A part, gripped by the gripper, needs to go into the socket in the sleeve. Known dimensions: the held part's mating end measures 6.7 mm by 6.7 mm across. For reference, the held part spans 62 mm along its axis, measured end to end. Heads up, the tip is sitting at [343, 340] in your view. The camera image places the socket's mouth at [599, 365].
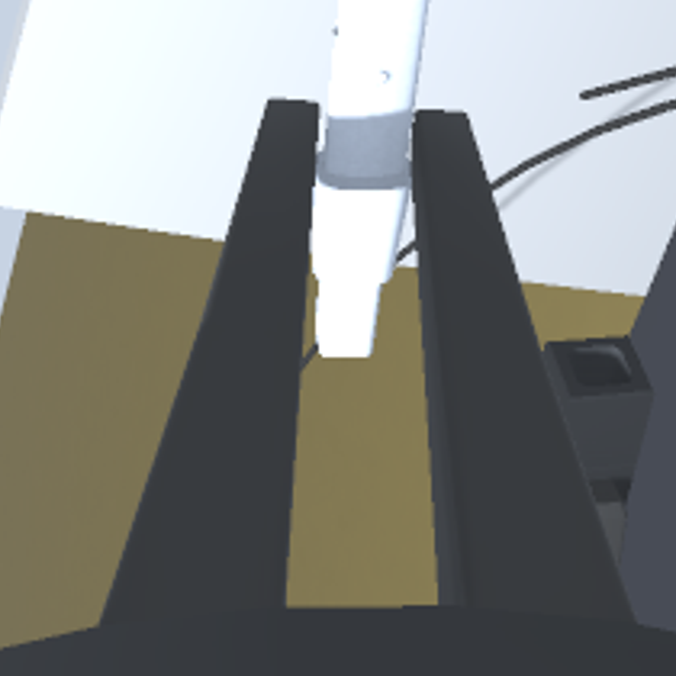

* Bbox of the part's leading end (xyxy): [313, 322, 373, 359]
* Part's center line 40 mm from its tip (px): [375, 73]
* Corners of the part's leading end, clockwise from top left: [313, 323], [365, 322], [373, 357], [320, 359]
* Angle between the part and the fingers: 79°
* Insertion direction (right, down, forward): [-0.07, 0.87, 0.50]
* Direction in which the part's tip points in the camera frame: [-0.11, 0.86, 0.51]
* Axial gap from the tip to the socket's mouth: 4.5 mm
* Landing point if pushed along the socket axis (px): [341, 366]
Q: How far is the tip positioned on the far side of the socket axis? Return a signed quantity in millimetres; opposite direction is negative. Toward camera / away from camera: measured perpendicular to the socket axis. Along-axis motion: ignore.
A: -7.3
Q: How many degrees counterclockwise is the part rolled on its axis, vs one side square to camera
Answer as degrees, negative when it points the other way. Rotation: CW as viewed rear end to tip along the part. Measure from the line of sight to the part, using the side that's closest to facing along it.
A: 13
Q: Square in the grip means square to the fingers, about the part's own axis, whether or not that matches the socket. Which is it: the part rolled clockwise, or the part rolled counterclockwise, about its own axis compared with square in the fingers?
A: Counterclockwise
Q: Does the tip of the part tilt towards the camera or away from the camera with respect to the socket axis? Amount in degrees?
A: Away, 1°
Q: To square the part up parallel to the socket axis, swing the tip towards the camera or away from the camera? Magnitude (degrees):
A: Towards, 1°
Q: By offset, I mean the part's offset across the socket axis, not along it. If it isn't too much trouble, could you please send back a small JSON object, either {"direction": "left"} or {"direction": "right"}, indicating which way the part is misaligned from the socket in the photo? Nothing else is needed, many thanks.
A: {"direction": "left"}
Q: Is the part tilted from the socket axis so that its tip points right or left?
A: Left
